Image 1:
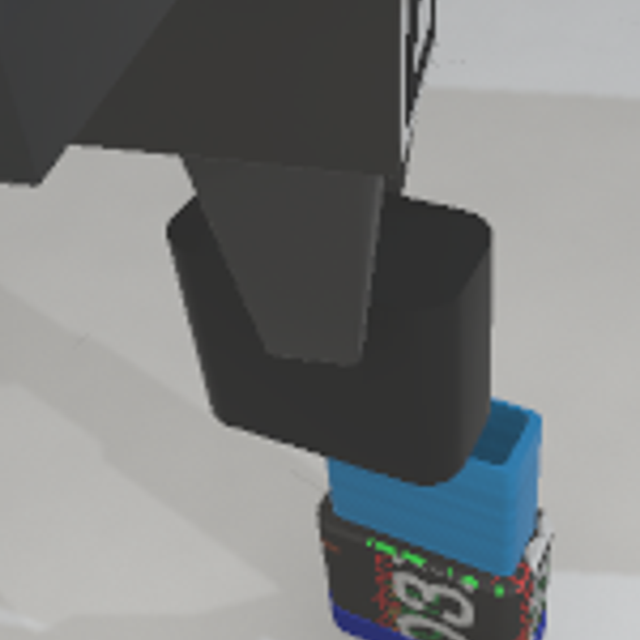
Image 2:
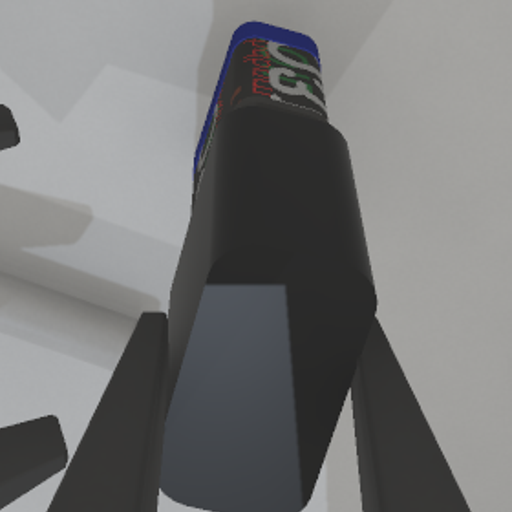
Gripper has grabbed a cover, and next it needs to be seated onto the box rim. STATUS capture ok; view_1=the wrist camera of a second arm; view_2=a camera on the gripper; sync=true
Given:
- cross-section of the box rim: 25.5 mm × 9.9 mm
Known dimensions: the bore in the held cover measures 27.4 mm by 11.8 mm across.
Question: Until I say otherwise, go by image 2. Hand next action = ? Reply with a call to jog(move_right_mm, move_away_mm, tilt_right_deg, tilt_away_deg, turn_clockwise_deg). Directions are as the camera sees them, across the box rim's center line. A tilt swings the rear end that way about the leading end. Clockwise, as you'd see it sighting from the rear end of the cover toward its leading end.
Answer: jog(0.2, 9.3, 0, 0, 2)
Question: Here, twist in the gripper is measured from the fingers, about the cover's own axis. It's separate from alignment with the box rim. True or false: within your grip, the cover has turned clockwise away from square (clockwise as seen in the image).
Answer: True
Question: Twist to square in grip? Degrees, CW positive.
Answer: -15°
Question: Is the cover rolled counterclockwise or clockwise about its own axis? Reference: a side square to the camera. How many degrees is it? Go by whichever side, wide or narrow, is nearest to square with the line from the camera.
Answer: 16° clockwise
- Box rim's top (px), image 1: (428, 411)
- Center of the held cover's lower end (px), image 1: (349, 405)
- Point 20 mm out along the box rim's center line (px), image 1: (423, 280)
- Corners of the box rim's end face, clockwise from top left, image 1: (352, 353), (546, 414), (515, 476), (312, 407)
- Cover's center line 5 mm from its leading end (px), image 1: (346, 375)
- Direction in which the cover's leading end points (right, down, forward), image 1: [0.00, 0.75, 0.66]
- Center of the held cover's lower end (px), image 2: (257, 225)
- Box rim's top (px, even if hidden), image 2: (260, 289)
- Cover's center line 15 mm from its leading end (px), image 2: (259, 311)
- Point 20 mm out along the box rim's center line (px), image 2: (263, 418)
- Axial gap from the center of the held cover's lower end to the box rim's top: 0.2 mm
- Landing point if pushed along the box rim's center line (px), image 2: (257, 225)
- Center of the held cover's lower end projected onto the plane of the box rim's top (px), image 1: (350, 406)
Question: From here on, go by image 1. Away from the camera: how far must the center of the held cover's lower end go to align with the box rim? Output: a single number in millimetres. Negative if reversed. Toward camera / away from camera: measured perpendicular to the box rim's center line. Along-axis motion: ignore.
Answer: -1.9
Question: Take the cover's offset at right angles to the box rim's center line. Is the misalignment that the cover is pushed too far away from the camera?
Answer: Yes
